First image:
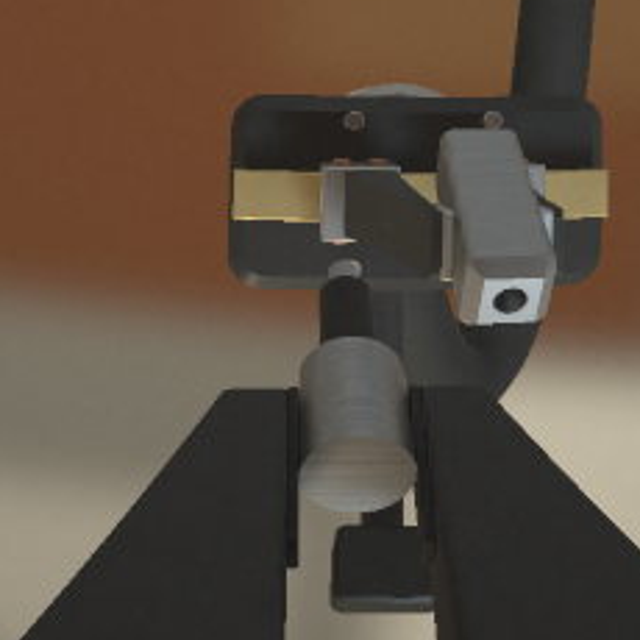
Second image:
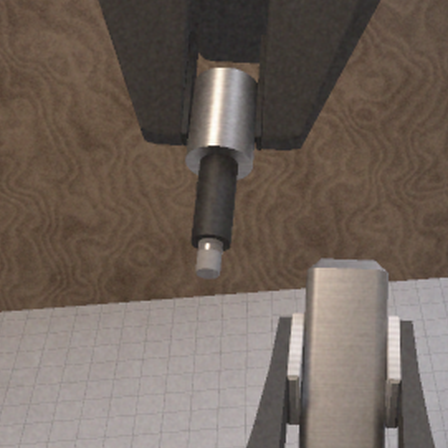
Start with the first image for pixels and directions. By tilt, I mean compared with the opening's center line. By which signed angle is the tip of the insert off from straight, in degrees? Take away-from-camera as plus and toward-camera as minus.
+7°

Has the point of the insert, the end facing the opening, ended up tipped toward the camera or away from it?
Away from it

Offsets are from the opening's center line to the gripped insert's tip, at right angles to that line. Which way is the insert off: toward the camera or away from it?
Toward the camera, 11.6 mm.

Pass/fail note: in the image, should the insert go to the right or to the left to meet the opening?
To the right

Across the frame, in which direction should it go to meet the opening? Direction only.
right

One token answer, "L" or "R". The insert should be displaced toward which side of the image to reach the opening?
R

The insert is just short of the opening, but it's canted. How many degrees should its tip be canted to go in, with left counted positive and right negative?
-2°
